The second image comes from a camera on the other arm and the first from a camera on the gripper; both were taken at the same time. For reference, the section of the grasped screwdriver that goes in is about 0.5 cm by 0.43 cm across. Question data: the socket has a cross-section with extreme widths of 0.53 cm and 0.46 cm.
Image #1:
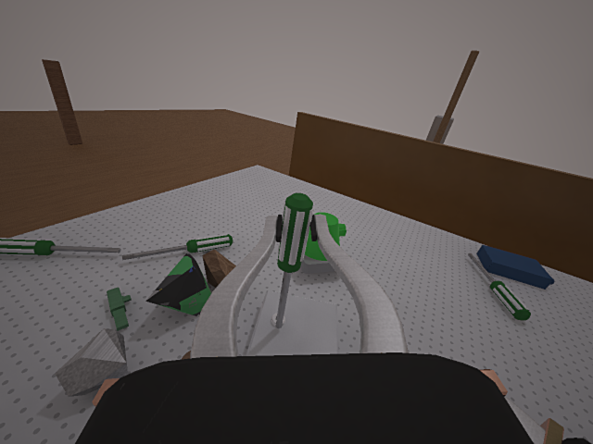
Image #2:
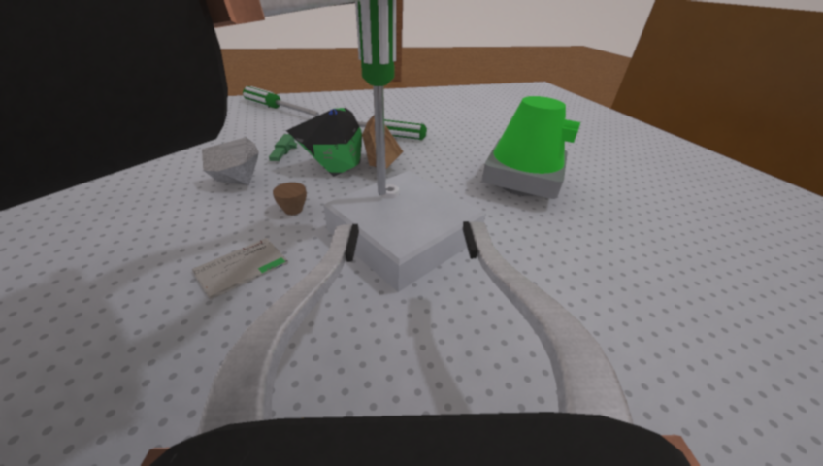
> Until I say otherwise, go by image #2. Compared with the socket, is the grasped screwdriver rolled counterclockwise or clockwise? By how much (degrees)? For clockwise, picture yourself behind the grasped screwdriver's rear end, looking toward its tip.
Hard to tell from this view: probably between 10° clockwise and 29° counterclockwise. I'd look again from closer, or from another side.

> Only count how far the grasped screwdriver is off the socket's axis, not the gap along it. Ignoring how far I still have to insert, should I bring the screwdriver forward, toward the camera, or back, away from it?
I should bring it back.

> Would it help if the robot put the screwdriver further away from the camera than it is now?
Yes
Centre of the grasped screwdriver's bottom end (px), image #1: (278, 326)
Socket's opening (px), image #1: (278, 318)
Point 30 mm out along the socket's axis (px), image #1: (283, 290)
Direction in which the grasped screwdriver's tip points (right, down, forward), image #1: [-0.14, 0.84, 0.52]
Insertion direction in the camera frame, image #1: [-0.15, 0.85, 0.50]
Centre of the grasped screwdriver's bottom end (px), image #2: (381, 193)
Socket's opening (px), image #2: (390, 188)
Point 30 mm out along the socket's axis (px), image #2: (390, 139)
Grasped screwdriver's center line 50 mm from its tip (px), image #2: (378, 104)
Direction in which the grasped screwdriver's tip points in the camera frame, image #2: [-0.03, 0.78, 0.63]
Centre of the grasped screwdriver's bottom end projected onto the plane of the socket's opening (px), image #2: (381, 193)
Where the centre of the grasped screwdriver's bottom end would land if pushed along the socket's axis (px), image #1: (278, 326)

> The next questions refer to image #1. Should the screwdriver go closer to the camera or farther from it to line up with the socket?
Farther

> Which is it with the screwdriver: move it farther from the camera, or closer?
Move it farther from the camera, 7.3 mm.
